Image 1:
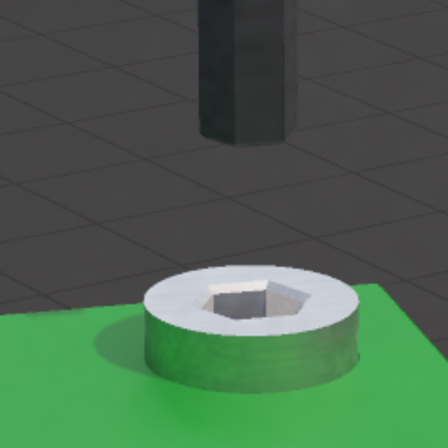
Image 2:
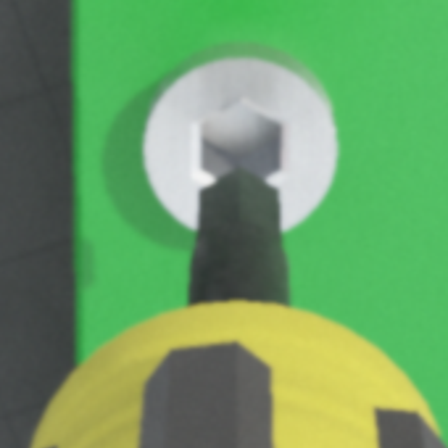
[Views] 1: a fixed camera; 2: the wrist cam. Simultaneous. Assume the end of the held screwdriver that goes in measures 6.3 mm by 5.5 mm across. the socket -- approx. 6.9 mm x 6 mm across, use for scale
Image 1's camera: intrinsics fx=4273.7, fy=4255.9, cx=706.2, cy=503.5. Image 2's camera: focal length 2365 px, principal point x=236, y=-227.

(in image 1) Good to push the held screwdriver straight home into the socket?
Yes. It's lined up and straight, so push it straight in.
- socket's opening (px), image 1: x=251, y=299
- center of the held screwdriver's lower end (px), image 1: x=248, y=135
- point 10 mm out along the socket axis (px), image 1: x=250, y=149
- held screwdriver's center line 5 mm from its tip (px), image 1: x=248, y=58
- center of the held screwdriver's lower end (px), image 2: x=239, y=209
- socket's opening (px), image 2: x=240, y=150
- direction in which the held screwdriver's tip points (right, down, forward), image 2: [0.00, -0.19, 0.98]
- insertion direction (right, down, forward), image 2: [0.00, -0.19, 0.98]
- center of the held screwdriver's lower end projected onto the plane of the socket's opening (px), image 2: x=239, y=151
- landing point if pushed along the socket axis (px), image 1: x=249, y=299
